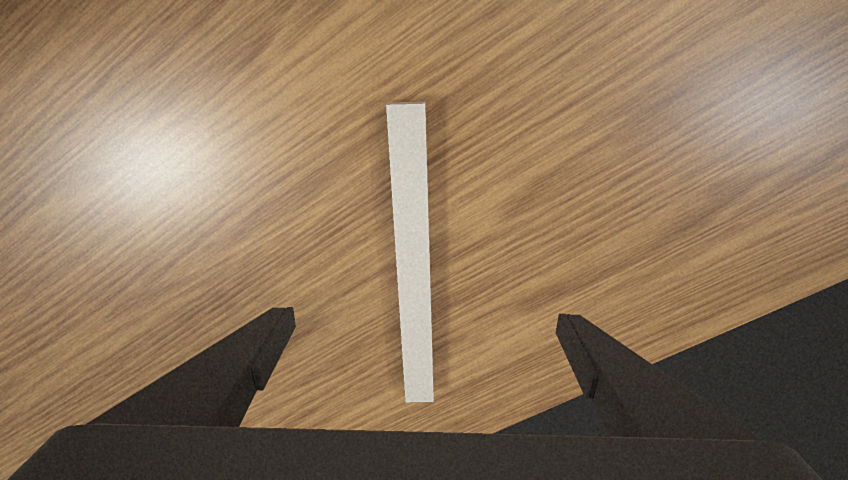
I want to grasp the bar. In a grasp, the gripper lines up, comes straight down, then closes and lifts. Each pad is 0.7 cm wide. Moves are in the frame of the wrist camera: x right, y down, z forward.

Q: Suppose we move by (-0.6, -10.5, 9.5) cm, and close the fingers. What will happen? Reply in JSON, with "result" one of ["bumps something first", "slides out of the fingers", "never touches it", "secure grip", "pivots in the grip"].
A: {"result": "never touches it"}

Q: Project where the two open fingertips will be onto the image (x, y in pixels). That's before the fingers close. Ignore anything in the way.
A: (340, 80) and (484, 83)

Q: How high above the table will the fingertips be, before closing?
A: 0.7 cm

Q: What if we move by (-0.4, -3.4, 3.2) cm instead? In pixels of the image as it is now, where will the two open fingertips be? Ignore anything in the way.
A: (311, 206) and (516, 211)

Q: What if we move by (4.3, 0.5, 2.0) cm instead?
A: (441, 320) and (664, 325)

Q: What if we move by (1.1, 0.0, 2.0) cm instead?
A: (345, 305) and (568, 310)

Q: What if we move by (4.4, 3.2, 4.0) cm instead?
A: (441, 381) and (636, 385)

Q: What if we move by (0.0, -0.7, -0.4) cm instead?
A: (290, 295) and (561, 302)

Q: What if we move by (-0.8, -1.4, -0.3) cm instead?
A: (261, 267) and (530, 273)
